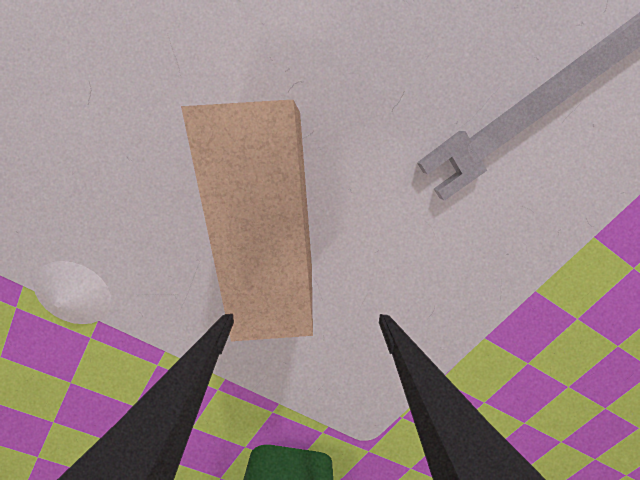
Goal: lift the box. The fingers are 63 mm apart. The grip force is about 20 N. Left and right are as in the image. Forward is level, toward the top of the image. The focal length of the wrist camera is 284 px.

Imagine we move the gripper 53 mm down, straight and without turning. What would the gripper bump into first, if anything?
The box
